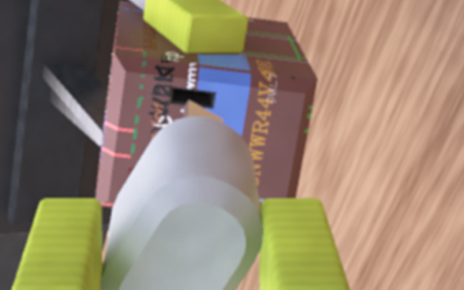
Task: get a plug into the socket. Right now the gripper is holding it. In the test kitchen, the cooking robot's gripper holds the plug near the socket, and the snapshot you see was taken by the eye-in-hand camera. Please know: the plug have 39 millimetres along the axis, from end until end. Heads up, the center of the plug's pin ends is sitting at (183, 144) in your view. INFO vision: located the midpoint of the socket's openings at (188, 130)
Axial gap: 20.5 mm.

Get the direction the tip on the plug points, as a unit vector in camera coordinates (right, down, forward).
[0.01, -0.25, 0.97]
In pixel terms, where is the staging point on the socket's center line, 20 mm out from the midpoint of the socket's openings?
(193, 177)
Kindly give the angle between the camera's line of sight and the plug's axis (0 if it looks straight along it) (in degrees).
23.2
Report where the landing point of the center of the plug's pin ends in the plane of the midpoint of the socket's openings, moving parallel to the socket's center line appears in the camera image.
(178, 100)
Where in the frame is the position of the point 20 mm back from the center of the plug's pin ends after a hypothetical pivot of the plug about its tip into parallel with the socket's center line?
(189, 200)
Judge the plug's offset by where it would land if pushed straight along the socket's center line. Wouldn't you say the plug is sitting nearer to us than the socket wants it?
Yes
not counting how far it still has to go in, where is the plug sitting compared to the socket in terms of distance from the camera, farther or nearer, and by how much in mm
nearer, 6 mm
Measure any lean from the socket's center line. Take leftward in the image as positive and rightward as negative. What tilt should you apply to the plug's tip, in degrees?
2.8°
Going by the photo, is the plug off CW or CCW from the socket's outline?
It's off 22.1° CW.
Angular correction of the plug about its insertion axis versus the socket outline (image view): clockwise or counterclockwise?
counterclockwise
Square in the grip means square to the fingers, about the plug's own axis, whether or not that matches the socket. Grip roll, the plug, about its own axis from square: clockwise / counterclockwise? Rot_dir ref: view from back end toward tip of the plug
Clockwise
